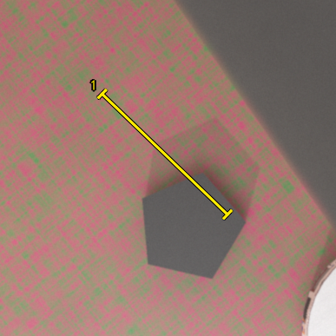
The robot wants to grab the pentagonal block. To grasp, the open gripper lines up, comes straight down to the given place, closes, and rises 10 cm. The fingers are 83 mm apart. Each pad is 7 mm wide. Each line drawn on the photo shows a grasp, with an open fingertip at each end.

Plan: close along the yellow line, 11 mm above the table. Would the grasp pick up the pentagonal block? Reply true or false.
false
